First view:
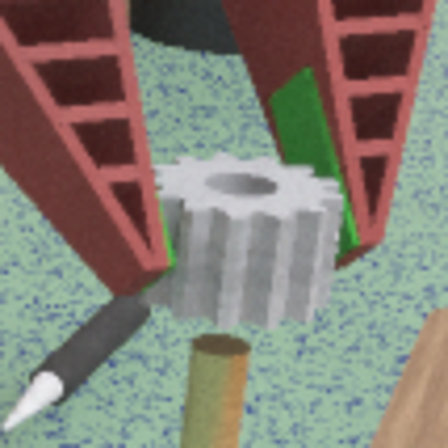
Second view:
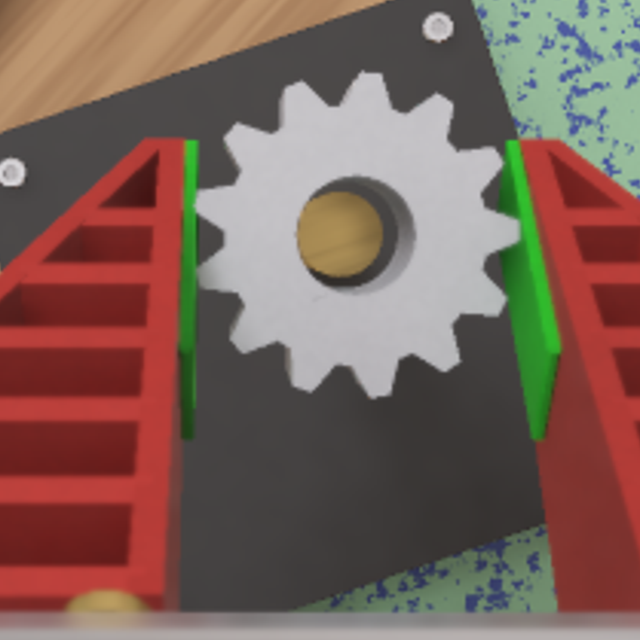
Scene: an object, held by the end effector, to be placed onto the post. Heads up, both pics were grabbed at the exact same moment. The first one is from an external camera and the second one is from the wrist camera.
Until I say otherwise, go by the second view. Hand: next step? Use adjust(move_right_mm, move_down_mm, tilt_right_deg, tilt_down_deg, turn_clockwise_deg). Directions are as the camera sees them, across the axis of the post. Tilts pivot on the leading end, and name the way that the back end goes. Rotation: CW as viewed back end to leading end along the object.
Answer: adjust(0.1, -0.1, 0, 0, 0)
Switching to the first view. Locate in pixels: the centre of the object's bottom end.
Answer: [228, 292]
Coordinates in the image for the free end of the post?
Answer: [221, 344]
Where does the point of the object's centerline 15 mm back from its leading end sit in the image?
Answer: [241, 185]
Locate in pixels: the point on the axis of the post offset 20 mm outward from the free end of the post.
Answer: [238, 205]
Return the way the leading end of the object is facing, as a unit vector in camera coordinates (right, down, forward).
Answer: [-0.01, 0.89, 0.46]
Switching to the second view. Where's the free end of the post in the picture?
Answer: [340, 234]
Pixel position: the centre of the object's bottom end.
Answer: [343, 234]
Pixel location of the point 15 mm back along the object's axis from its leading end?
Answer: [355, 235]
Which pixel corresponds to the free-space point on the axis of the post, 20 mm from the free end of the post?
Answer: [355, 233]
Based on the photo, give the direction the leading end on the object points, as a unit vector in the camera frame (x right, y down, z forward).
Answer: [0.00, -0.01, 1.00]
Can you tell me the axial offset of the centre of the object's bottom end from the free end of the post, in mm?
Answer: 8 mm
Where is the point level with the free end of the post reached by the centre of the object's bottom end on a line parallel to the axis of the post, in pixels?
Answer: [338, 235]
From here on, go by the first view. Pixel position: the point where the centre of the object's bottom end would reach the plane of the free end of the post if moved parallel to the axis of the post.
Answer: [221, 344]
